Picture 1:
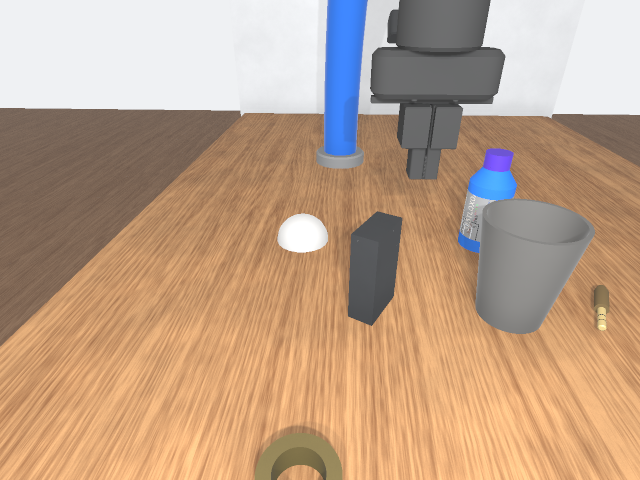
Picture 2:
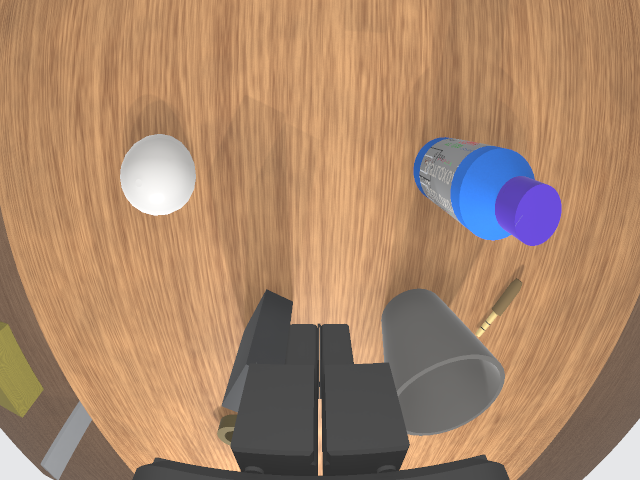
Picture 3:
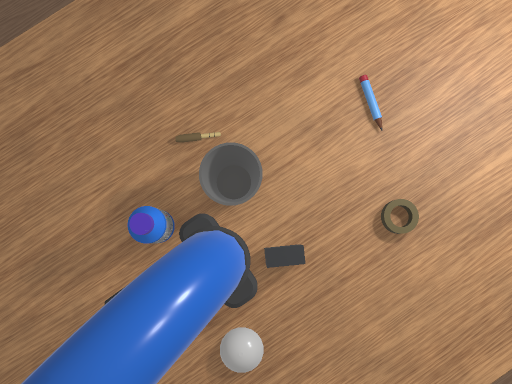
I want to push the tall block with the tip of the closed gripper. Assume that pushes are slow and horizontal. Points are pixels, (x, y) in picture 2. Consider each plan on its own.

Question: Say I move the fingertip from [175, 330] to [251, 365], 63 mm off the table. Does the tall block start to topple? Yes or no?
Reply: Yes

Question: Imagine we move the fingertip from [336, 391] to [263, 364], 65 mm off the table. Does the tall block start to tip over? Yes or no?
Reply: Yes
